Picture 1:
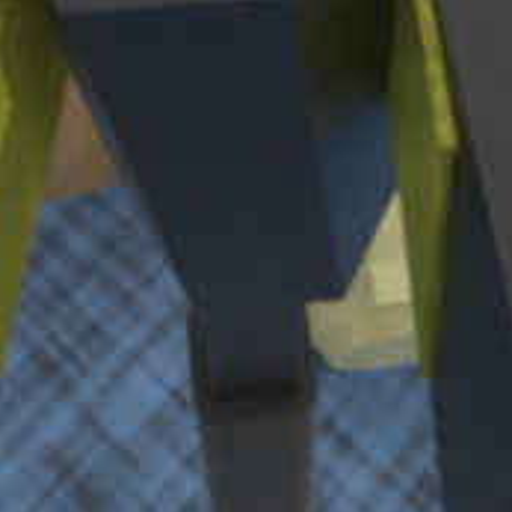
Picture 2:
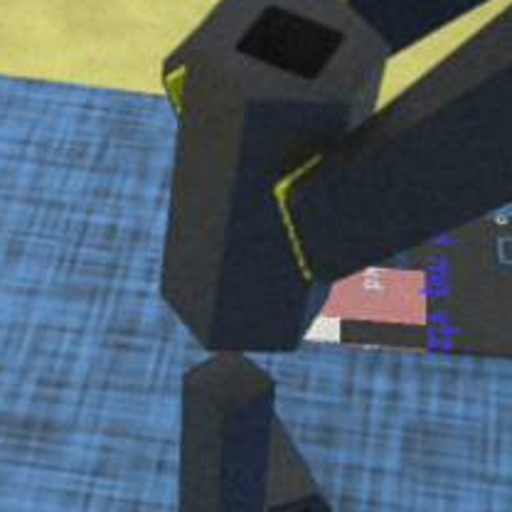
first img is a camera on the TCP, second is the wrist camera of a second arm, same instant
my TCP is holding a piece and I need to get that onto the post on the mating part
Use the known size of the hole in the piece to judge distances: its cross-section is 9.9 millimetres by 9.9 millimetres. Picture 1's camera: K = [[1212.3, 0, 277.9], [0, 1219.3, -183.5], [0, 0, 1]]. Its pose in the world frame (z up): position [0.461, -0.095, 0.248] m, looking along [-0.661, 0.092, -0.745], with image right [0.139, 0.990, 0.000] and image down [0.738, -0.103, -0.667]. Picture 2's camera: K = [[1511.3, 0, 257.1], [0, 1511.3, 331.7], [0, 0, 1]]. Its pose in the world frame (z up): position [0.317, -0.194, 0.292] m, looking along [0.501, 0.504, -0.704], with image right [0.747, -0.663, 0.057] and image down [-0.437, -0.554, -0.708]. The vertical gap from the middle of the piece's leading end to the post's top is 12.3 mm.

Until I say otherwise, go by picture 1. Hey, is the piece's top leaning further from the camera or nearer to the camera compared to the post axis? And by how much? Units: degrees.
nearer, 0.6 degrees
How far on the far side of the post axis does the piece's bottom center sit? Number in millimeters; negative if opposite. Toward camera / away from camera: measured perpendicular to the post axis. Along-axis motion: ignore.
-3.1
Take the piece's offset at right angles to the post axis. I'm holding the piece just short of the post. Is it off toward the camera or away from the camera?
It's off toward the camera.
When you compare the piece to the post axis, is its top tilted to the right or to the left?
left
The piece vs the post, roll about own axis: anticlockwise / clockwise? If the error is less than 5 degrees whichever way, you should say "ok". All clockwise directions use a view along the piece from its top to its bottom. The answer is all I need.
anticlockwise
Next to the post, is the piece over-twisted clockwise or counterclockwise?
counterclockwise
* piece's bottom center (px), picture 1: [265, 182]
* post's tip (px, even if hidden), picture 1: [244, 211]
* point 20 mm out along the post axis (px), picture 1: [239, 101]
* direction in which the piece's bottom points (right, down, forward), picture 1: [0.10, 0.65, 0.75]
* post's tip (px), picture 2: [229, 378]
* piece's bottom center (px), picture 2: [244, 296]
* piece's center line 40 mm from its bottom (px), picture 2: [287, 57]
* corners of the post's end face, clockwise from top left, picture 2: [180, 374], [232, 343], [278, 382], [225, 415]
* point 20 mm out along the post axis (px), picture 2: [236, 269]
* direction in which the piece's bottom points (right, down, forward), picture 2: [-0.13, 0.65, 0.75]
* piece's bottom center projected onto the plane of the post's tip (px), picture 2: [240, 361]
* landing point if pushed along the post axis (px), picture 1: [266, 244]
